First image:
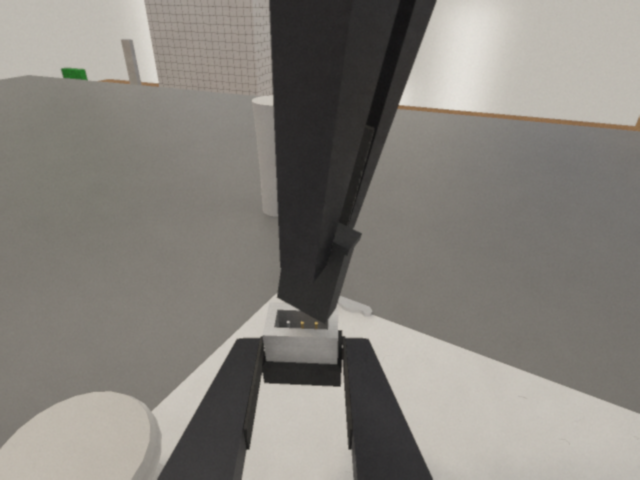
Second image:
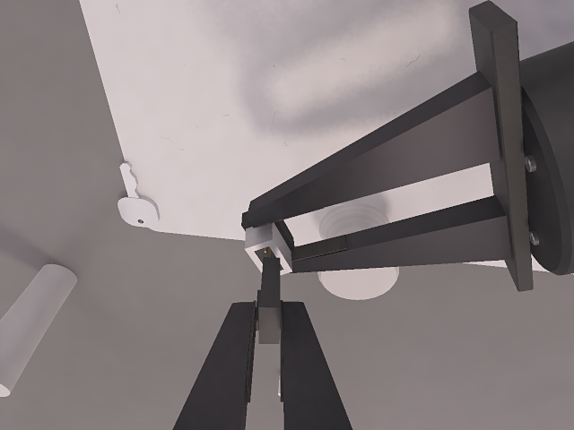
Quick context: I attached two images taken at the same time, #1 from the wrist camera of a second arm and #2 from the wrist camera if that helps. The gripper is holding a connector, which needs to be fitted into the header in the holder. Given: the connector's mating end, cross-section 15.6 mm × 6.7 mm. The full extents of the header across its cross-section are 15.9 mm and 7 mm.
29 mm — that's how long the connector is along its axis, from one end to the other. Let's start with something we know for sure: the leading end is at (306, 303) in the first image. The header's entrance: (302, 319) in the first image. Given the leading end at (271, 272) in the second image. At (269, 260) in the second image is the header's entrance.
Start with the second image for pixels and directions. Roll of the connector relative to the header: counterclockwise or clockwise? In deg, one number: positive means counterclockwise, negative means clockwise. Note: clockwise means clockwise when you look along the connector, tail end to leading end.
-25
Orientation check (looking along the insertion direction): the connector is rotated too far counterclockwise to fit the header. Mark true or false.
False
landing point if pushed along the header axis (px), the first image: (307, 323)
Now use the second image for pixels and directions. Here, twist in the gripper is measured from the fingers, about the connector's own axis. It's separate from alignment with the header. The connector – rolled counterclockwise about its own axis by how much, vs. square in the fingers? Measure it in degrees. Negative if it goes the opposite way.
-2
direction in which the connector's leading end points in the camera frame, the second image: [-0.02, -0.49, 0.87]
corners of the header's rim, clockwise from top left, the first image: (277, 309), (329, 311), (328, 329), (273, 327)
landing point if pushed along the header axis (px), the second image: (270, 257)
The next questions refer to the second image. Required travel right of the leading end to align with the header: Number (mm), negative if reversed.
-0.7
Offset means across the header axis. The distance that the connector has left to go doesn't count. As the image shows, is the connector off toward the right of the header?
Yes
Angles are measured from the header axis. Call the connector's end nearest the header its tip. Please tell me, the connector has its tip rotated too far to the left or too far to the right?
Too far to the right.
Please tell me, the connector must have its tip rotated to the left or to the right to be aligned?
To the left.
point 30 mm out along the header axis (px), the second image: (270, 321)
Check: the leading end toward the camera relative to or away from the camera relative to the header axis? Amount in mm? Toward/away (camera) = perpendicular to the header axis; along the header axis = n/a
toward, 2.1 mm
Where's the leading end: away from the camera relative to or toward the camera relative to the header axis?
toward
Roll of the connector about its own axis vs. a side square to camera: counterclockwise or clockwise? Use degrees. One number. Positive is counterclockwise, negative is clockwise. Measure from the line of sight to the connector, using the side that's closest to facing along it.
1
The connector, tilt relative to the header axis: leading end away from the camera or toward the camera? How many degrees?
away, 10°
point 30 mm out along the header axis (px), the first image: (297, 240)
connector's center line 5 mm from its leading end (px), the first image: (308, 292)
